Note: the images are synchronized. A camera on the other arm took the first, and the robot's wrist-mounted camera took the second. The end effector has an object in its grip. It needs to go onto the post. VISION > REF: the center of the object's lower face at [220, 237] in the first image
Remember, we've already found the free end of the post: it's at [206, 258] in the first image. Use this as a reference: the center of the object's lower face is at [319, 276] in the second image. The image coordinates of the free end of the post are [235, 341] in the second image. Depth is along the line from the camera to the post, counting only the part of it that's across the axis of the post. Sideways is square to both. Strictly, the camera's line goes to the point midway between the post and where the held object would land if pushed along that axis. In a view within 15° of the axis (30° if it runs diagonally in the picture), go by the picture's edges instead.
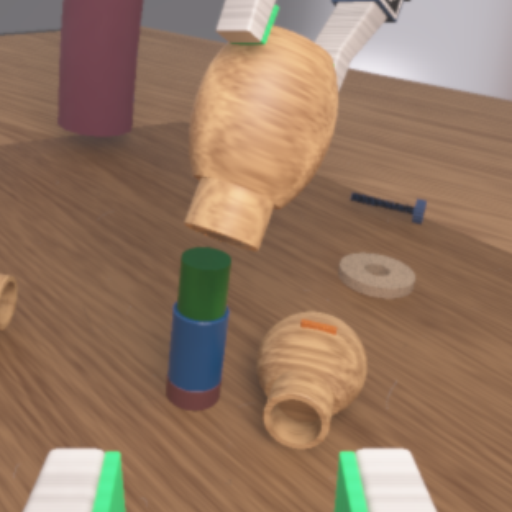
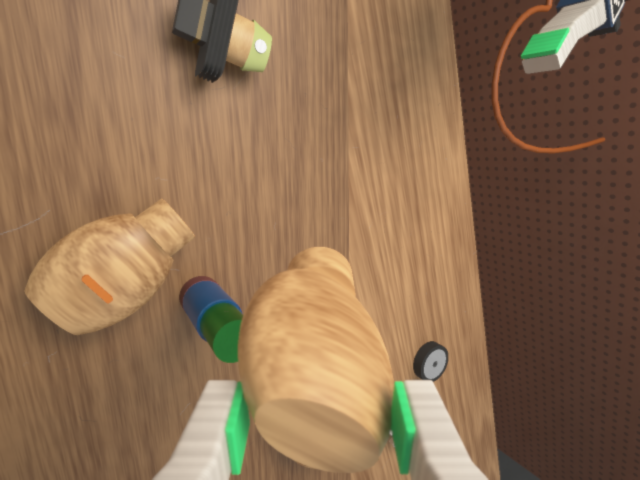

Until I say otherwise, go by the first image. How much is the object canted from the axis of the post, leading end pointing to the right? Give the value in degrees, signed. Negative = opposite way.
-14
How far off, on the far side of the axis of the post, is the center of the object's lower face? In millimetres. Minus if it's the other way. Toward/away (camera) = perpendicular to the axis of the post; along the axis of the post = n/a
-45
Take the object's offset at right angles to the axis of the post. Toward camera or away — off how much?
45 mm toward the camera.
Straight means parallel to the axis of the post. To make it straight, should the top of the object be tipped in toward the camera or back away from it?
It should be tipped 30 degrees in toward the camera.
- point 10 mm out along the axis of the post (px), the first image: [208, 236]
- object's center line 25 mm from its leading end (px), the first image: [245, 169]
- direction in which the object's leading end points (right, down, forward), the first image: [-0.34, 0.93, -0.16]
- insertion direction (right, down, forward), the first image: [-0.10, 0.93, 0.36]
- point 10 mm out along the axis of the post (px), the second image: [243, 351]
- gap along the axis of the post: 31 mm
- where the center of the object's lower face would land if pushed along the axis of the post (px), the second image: [286, 258]
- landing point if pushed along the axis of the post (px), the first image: [212, 315]
